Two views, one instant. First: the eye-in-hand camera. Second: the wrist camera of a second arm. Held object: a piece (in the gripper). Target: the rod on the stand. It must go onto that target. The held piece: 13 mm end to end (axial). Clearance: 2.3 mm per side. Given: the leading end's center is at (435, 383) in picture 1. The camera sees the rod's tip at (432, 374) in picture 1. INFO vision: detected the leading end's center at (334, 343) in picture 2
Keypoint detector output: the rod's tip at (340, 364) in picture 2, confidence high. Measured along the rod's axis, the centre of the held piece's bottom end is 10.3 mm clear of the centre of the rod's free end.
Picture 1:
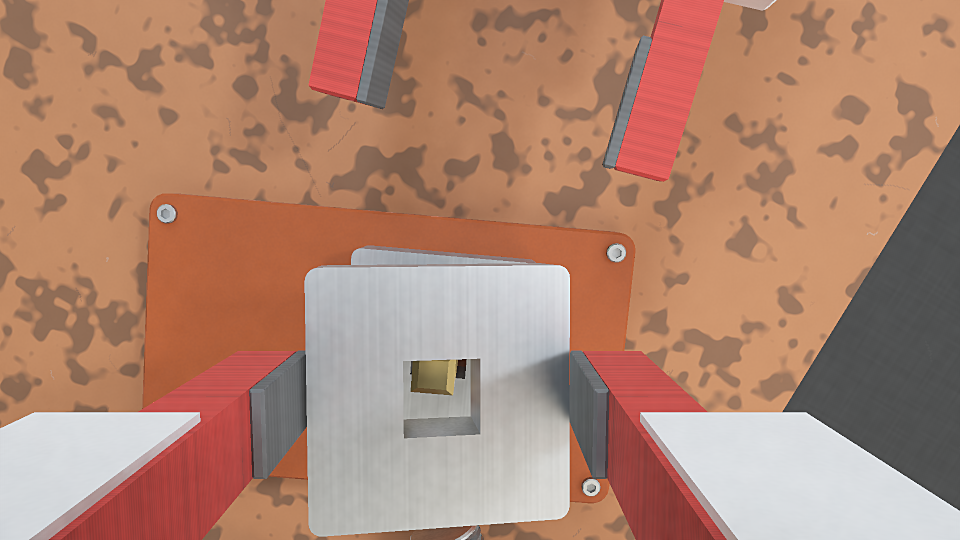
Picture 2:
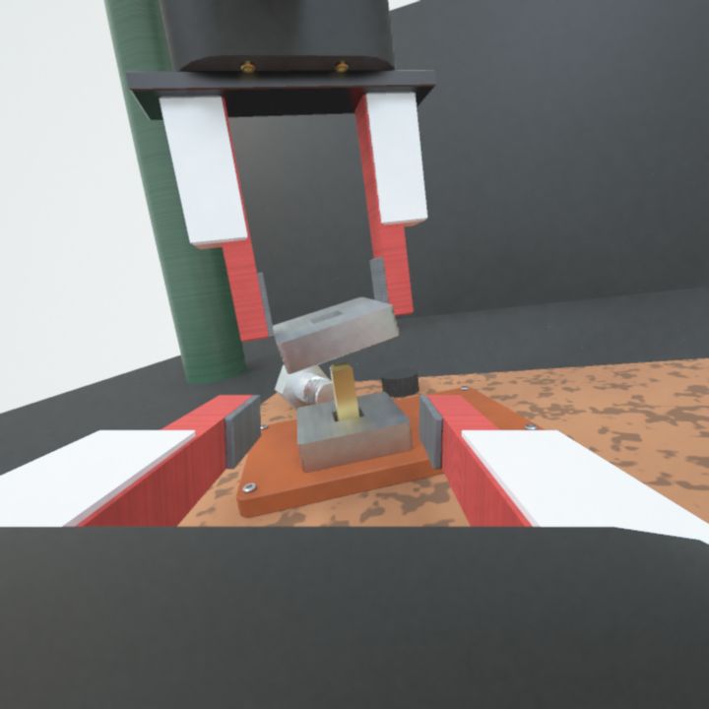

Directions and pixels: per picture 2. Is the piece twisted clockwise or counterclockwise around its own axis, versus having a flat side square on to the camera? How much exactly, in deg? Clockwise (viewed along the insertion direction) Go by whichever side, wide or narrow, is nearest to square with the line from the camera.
Counterclockwise, 8 degrees
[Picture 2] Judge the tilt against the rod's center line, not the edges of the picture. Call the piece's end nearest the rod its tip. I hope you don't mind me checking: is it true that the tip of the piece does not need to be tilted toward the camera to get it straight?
No
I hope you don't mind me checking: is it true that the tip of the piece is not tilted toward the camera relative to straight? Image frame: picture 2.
Yes
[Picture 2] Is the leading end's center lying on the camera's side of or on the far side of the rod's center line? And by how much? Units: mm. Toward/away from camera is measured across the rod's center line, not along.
Camera's side, 1 mm
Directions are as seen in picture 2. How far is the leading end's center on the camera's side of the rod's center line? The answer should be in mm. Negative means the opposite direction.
+1
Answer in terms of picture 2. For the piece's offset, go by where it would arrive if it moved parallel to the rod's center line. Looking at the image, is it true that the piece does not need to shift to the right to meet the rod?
No
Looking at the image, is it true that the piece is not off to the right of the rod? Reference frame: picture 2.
Yes
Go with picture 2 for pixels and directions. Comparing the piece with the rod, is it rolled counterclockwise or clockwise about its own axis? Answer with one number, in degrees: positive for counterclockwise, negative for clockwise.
+5
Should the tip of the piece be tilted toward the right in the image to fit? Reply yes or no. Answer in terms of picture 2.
no
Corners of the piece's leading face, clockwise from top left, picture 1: (311, 265), (551, 262), (551, 492), (315, 508)
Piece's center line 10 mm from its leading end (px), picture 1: (440, 394)
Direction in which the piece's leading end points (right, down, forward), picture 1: [-0.16, -0.04, 0.99]
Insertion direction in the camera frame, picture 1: [0.00, -0.10, 0.99]
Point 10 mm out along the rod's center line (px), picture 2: (337, 343)
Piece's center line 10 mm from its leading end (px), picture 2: (328, 322)
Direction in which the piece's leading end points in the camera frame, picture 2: [0.27, 0.92, 0.27]
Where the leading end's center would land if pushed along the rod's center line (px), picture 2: (337, 365)
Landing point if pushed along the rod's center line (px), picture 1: (439, 370)
